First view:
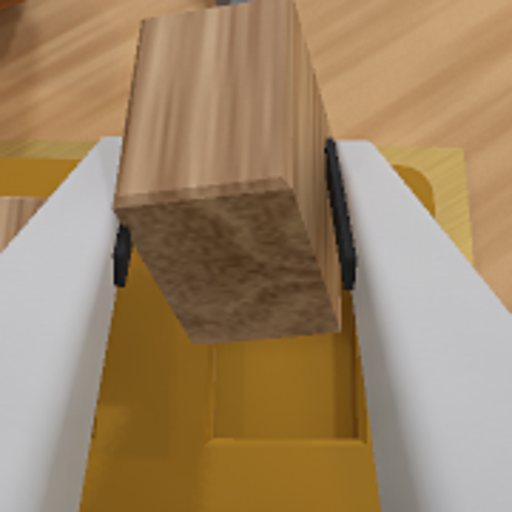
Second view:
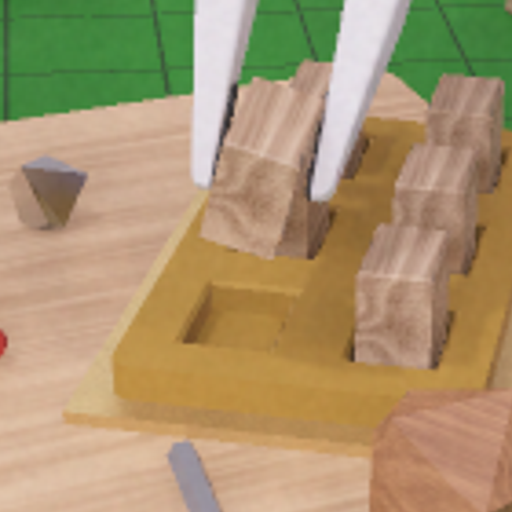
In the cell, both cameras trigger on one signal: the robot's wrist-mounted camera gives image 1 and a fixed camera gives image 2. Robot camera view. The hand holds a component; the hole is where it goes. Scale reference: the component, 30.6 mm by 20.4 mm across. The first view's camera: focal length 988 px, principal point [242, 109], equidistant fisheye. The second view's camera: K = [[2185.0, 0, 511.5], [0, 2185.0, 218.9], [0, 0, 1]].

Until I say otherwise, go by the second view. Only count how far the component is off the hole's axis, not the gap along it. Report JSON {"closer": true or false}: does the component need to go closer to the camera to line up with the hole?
{"closer": false}
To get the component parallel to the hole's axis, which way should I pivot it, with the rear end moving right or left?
Left
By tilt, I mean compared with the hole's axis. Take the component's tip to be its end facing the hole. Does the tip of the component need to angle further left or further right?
Further right
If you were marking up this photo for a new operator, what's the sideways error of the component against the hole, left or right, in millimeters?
Right, 3 mm
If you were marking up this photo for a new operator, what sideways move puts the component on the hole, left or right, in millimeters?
Left, 3 mm
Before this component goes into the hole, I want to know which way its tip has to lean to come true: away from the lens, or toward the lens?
Toward the lens
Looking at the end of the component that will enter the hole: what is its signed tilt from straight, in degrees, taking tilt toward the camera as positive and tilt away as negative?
-16°
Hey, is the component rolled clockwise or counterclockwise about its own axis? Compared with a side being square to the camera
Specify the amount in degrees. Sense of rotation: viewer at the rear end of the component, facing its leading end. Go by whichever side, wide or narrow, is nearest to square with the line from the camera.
Clockwise, 5°
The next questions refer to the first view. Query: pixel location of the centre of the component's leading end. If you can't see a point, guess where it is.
[270, 248]
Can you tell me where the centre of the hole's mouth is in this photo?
[286, 339]
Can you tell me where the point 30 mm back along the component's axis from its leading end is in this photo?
[215, 113]
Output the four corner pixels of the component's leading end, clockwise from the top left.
[214, 177], [332, 162], [335, 330], [202, 341]
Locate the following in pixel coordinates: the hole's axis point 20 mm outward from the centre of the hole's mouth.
[293, 304]
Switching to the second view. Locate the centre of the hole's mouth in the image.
[239, 314]
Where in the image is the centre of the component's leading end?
[250, 215]
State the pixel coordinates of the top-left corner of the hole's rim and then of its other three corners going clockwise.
[212, 281], [296, 290], [268, 349], [179, 340]
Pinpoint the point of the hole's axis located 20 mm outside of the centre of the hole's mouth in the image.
[239, 250]
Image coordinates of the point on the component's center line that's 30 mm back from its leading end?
[273, 131]
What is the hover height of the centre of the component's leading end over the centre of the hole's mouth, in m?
0.033 m
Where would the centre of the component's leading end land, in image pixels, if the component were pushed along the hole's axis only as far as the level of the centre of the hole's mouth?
[250, 323]
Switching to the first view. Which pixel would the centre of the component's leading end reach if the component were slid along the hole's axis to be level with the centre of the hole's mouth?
[262, 316]
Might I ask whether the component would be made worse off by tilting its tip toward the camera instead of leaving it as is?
Yes
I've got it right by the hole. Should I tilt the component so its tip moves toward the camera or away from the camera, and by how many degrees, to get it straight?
Tip away from the camera, 11°
